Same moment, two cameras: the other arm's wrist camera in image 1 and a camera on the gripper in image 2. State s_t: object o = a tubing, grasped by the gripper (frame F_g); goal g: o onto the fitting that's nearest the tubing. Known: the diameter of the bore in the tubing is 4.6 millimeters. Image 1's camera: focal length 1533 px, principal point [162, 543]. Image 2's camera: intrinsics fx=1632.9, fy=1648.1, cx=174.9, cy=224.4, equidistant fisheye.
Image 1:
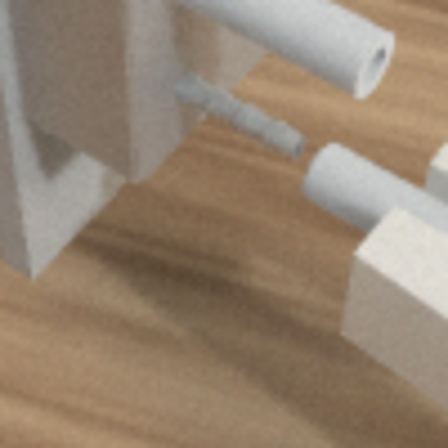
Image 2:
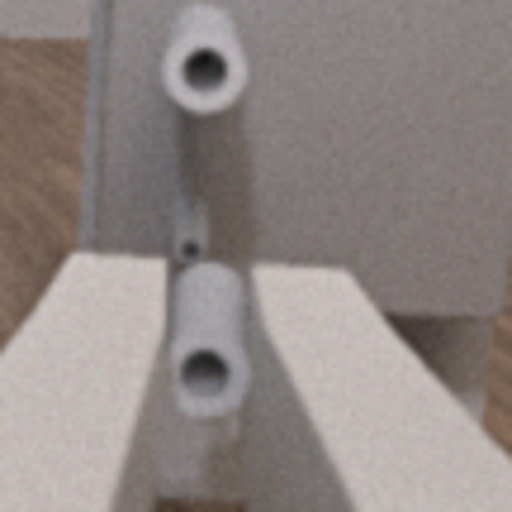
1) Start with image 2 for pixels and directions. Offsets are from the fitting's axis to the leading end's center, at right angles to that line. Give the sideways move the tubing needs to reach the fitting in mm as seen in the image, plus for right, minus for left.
-1.9 mm
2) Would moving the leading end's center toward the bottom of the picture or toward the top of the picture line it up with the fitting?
Up
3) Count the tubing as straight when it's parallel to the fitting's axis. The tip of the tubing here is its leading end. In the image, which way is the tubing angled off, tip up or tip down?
Tip down
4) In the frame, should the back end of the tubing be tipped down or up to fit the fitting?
down
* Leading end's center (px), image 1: [319, 170]
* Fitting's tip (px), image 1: [299, 148]
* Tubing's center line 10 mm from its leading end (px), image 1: [379, 204]
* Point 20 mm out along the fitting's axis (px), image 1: [425, 218]
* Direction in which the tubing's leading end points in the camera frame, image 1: [-0.78, -0.54, 0.32]
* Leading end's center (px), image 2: [208, 300]
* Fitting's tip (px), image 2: [190, 250]
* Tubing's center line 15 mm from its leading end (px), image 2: [206, 335]
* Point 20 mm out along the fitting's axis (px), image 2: [191, 298]
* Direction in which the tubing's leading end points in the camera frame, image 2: [0.03, -0.19, 0.98]
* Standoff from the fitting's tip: 2.2 mm
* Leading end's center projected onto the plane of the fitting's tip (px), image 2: [207, 295]
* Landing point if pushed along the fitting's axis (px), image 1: [306, 162]
